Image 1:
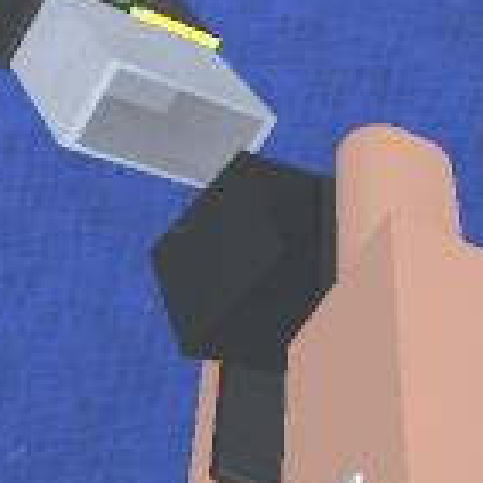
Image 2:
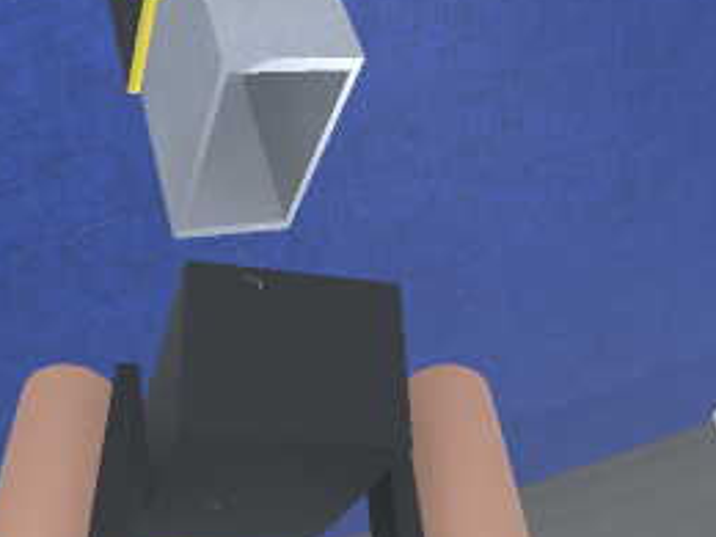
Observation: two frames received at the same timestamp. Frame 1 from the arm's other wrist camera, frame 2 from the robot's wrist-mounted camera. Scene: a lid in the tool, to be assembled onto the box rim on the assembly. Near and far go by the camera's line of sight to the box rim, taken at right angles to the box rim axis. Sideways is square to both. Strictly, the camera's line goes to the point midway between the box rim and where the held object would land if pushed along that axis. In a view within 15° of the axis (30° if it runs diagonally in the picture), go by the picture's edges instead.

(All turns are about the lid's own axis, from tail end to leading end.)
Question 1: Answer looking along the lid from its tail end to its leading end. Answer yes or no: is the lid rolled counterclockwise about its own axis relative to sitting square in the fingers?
No
